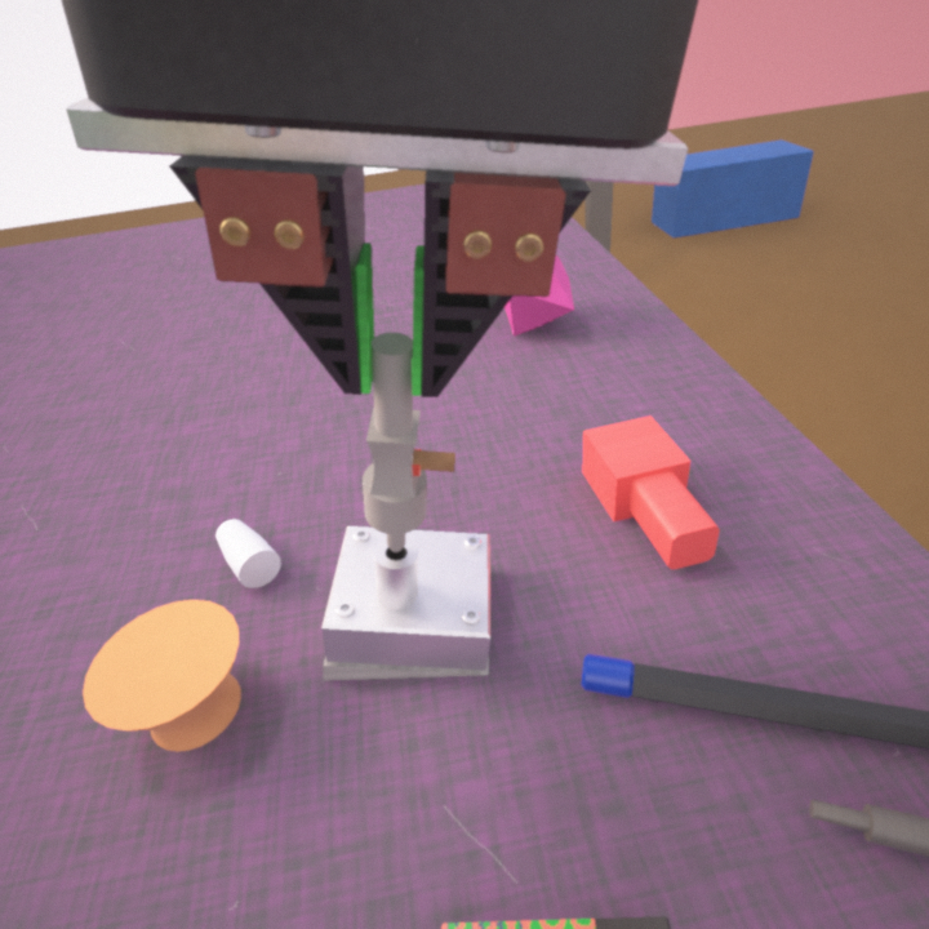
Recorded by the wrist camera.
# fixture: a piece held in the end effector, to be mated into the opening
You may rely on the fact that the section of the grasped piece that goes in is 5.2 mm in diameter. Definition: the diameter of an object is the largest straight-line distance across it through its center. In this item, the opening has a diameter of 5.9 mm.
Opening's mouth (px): (396, 552)
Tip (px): (396, 547)
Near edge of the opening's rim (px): (396, 560)
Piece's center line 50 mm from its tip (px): (393, 400)
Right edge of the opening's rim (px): (407, 552)
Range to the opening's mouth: 17.2 cm
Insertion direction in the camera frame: [-0.05, 0.78, 0.62]
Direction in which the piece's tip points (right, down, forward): [-0.06, 0.72, 0.69]
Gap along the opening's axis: 2 mm
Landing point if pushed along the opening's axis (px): (396, 551)
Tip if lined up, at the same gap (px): (396, 548)
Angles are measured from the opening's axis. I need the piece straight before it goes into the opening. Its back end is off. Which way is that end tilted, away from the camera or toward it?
Toward the camera.
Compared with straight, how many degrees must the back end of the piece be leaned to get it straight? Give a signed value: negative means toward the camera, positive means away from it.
+6°
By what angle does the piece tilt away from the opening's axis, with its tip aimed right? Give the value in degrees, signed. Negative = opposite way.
0
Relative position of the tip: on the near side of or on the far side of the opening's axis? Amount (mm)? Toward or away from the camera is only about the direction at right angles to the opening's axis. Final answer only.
0 mm
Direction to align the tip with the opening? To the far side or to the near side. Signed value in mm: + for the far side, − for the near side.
0
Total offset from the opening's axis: 0 mm
